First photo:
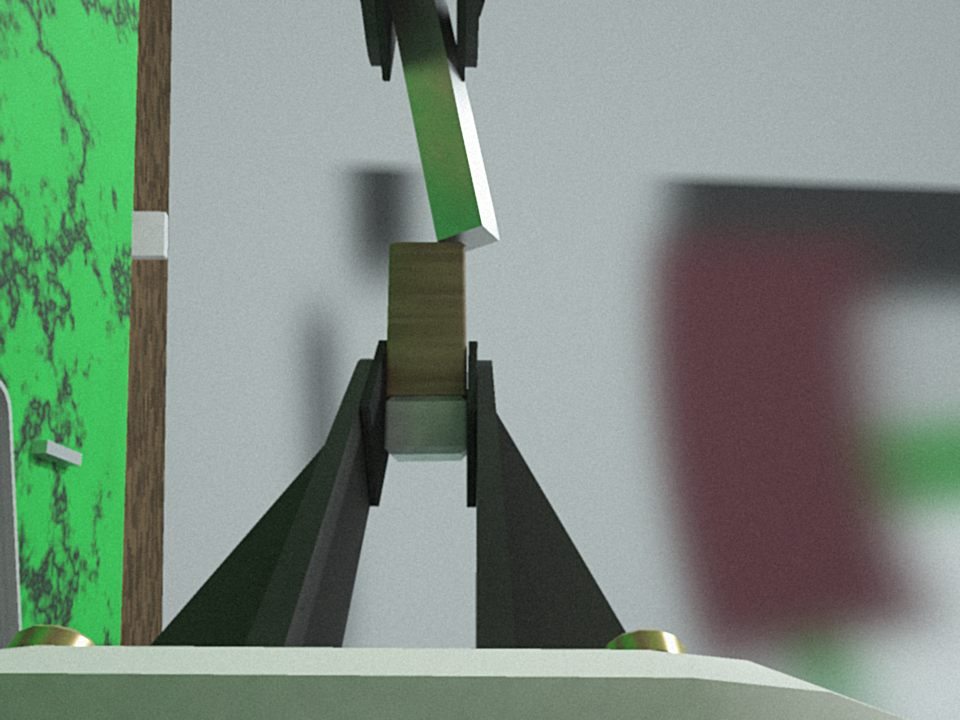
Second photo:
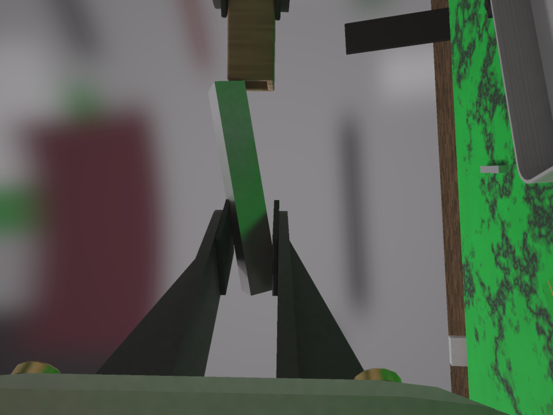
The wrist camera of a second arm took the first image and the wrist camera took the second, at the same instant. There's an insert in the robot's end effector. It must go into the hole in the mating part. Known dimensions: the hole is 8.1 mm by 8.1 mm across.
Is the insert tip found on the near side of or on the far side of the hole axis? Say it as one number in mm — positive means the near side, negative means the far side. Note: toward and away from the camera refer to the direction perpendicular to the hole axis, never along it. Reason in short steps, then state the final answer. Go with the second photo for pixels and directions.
The second photo: leading end at x=225, y=86, hole at x=252, y=85
The first photo: leading end at x=469, y=240, hole at x=428, y=257
Let g be the gap along the axis, d the offset away from the second photo's camera, and s the offset to the right in the second photo
s ≈ -6.8 mm
In the second photo it looks 0.4 mm out along the axis: 0.97 g + 0.26 d + 0.01 s = 0.4
In the first photo it looks 2.6 mm out along the axis: 0.91 g - 0.41 d - 0.07 s = 2.6
Solving: g = 1.2 mm, d = -2.6 mm
=> +2.6
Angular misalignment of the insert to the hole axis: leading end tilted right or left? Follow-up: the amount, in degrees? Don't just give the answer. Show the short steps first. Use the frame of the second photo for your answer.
Leading end at x=225, y=86
50 mm back along its center line: x=258, y=278
If it were straight, that would be at x=224, y=278
The difference has a component of 33.6 px right
At about 3.84 px/mm, that's 33.6 / 3.84 = 8.8 mm
Its tail end leans asin(8.8 / 50) = 10° that way, so its leading end points left
=> 10 degrees left
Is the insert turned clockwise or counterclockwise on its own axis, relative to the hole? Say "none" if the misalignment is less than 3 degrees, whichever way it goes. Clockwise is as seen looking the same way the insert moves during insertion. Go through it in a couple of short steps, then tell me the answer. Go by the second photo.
Across its leading end, its midline runs from x=211, y=87 to x=240, y=86
Matched to the hole, that would run from x=211, y=89 to x=240, y=84
So it's rolled about 23° clockwise
=> clockwise
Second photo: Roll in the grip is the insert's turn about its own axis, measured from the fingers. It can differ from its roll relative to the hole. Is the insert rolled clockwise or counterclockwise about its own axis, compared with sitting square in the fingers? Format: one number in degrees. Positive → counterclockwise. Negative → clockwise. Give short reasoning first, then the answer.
Across its leading end, its midline runs from x=211, y=87 to x=240, y=86
Square in the fingers, that would run from x=211, y=89 to x=240, y=84
So it's rolled about 23° clockwise
=> -23
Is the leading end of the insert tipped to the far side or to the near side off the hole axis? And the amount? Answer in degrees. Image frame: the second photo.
4 degrees to the far side
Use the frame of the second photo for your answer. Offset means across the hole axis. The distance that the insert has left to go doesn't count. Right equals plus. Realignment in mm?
6.8 mm
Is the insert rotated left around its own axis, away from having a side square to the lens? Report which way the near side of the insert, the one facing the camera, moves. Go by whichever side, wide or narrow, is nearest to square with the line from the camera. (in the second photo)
no
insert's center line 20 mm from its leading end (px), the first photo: x=445, y=128
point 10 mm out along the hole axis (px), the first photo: x=429, y=201
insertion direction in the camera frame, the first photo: [0.02, 0.96, -0.26]
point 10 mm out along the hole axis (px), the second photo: x=251, y=124
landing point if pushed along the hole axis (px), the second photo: x=225, y=81
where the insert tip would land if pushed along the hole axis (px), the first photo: x=469, y=247
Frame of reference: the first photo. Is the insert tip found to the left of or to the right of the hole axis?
right
